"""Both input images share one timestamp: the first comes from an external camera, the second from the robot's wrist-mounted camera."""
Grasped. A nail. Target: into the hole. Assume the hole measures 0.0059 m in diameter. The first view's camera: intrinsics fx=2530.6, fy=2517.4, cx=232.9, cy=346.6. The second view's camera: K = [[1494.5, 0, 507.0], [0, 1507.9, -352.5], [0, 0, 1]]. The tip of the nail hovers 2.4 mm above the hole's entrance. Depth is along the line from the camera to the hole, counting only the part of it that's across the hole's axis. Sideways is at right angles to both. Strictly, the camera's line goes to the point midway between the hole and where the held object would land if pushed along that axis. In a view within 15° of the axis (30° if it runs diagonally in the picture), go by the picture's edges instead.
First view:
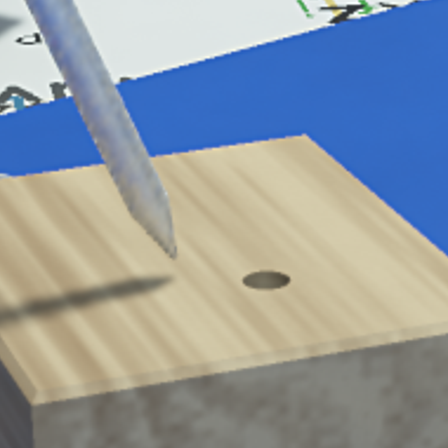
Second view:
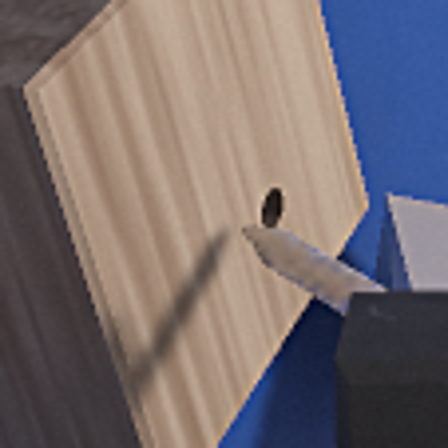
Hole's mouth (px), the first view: [266, 280]
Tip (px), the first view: [175, 258]
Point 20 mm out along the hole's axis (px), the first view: [263, 125]
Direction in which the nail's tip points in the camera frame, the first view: [0.39, 0.80, 0.45]
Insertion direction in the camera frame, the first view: [0.02, 0.91, 0.41]
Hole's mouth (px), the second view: [272, 209]
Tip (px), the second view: [243, 228]
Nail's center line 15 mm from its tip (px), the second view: [309, 268]
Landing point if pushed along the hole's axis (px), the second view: [229, 226]
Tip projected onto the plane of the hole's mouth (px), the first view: [175, 276]

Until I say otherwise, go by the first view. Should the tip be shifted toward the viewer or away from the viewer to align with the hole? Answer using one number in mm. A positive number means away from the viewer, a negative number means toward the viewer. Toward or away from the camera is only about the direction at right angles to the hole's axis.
-2.1

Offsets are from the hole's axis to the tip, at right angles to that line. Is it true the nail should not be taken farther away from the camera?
Yes

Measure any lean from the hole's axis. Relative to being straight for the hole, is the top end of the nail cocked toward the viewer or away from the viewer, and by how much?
Toward the viewer, 4°

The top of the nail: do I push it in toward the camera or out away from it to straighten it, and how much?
Out away from the camera, 4 degrees

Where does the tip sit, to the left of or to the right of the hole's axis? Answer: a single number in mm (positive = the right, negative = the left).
-11.1

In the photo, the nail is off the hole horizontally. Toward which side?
The left side

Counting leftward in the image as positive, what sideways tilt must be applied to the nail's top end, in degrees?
-21°

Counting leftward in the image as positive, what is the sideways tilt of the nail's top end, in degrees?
21°

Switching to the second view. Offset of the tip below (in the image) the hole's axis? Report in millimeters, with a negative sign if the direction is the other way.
+3.1
